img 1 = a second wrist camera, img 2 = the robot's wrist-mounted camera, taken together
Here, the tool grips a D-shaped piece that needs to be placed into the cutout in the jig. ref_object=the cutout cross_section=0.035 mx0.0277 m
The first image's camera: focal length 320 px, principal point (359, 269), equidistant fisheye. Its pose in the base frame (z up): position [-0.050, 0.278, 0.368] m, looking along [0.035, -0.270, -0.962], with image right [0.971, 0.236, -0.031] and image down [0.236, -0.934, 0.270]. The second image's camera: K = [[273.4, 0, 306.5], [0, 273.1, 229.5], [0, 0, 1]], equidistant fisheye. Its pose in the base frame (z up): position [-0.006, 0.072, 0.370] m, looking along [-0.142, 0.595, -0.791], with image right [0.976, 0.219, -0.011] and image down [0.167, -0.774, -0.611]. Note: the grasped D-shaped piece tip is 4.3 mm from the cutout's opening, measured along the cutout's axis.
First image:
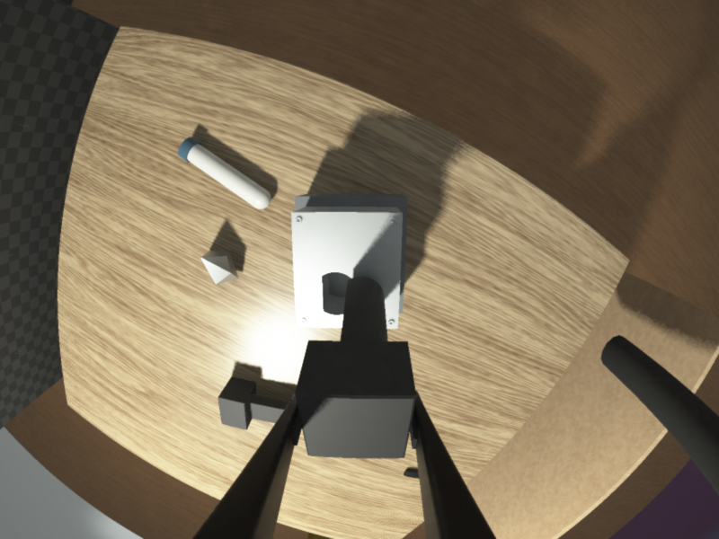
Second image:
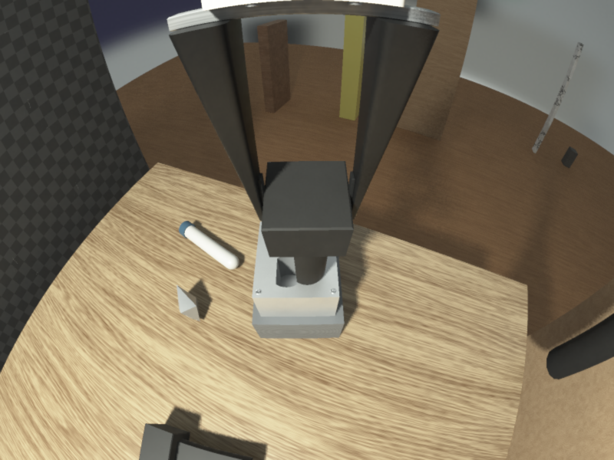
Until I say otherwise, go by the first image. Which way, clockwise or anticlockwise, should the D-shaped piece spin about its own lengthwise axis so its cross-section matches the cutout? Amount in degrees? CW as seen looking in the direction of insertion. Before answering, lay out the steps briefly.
Across its tip, its midline runs from (344, 296) to (377, 296)
Matched to the cutout, that would run from (344, 296) to (377, 296)
So it's rolled about 0°
So: 0°

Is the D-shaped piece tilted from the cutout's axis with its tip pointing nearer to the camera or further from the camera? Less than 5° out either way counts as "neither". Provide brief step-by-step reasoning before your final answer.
If it were straight, the D-shaped piece would be seen about 21° from end-on
It's seen about 30° from end-on
Its back end leans 30 - 21 = 9° further from the camera, so its tip points nearer to the camera
So: nearer

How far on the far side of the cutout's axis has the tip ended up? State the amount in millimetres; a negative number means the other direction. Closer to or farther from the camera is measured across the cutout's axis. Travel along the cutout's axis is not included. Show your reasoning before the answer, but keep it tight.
The first image: tip at (361, 296), cutout at (335, 294)
The second image: tip at (307, 268), cutout at (286, 270)
Let g be the gap along the axis, d the offset away from the first image's camera, and s the offset to the right in the first image
s ≈ 19.0 mm
In the first image it looks -3.8 mm out along the axis: 0.36 g + 0.93 d - 0.1 s = -3.8
In the second image it looks -0.3 mm out along the axis: 0.49 g - 0.82 d - 0.28 s = -0.3
Solving: g = 4.1 mm, d = -3.6 mm
So: -3.6

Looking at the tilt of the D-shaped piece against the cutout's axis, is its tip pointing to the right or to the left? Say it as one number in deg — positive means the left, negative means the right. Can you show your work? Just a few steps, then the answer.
Tip at (361, 296)
50 mm back along its center line: (359, 337)
If it were straight, that would be at (358, 325)
The difference has a component of 2.9 px to the right
At about 1.67 px/mm, that's 2.9 / 1.67 = 1.7 mm
Its back end leans asin(1.7 / 50) = 2° that way, so its tip points to the left
So: 2

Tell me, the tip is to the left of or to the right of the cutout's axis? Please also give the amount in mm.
19.0 mm right

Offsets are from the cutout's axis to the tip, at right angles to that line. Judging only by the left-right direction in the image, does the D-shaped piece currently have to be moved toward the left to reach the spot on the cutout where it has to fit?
Yes
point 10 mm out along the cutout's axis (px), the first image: (334, 298)
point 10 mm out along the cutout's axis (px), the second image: (286, 265)
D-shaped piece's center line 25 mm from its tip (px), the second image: (307, 258)
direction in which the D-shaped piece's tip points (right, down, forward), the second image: [0.00, 0.47, 0.88]
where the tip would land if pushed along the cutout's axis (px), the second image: (307, 270)
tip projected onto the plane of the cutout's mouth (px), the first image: (361, 294)

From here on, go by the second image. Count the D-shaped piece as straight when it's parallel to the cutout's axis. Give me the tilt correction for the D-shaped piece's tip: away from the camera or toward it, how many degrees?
Toward the camera, 9°
